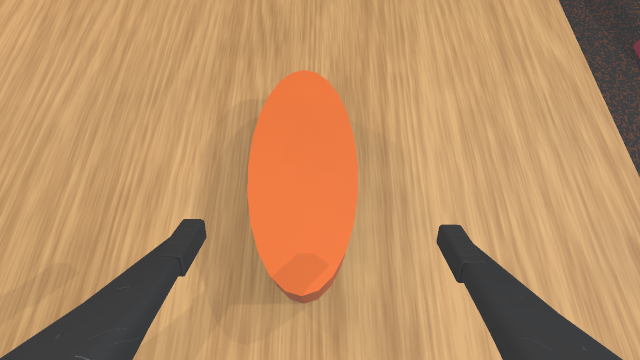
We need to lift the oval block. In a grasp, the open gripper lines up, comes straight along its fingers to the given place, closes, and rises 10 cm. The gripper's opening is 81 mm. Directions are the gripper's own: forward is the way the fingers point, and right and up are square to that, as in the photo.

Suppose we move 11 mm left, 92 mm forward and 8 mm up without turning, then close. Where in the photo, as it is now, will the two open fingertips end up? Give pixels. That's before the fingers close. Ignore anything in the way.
(235, 131) and (373, 134)

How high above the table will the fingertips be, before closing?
16 mm

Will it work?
Yes

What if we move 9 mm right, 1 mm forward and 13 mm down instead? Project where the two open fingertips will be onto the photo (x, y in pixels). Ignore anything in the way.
(234, 256) and (454, 260)

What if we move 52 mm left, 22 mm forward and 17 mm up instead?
(87, 157) and (294, 162)
